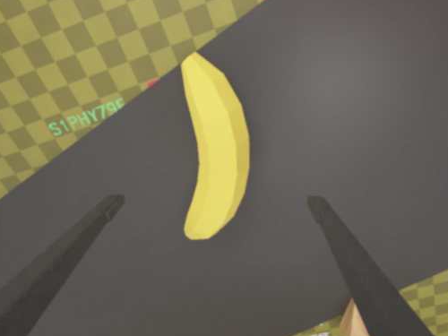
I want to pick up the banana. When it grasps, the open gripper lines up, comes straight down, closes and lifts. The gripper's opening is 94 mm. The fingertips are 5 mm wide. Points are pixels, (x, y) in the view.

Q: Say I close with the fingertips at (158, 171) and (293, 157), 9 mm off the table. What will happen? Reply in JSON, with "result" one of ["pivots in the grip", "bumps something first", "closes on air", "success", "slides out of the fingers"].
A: {"result": "success"}
